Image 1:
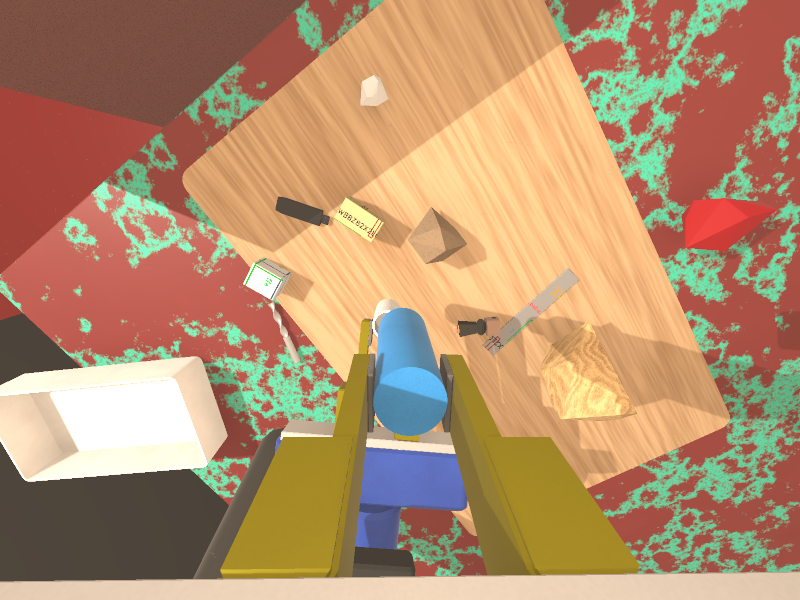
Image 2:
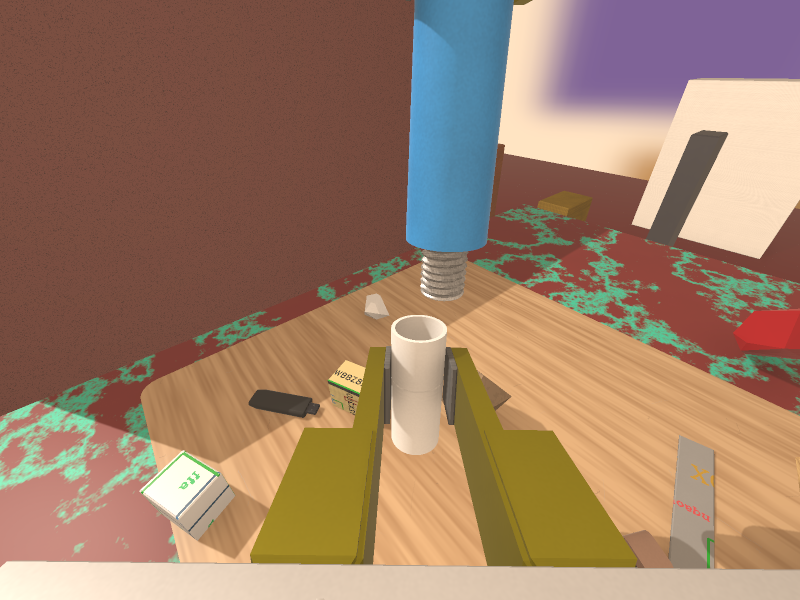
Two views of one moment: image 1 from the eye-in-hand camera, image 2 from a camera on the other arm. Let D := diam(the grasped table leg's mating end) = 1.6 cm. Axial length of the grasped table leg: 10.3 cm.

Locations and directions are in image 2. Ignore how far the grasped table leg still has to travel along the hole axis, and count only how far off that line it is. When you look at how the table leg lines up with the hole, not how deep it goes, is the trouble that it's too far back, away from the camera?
Yes

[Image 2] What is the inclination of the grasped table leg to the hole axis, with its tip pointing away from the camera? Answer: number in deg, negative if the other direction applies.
2.0

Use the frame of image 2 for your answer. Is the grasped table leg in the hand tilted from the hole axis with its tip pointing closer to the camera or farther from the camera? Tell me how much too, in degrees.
2.0° farther
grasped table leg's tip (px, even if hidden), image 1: (401, 322)
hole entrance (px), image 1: (387, 325)
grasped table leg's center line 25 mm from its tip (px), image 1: (402, 333)
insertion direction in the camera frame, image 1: [-0.03, -0.15, 0.99]
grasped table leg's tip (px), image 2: (441, 292)
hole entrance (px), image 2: (419, 327)
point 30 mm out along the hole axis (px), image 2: (422, 247)
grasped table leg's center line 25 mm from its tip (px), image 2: (447, 223)
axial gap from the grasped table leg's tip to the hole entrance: 0.012 m
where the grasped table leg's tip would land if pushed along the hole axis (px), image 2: (439, 320)
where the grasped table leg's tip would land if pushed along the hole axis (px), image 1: (400, 318)

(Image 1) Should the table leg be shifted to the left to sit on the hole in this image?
Yes
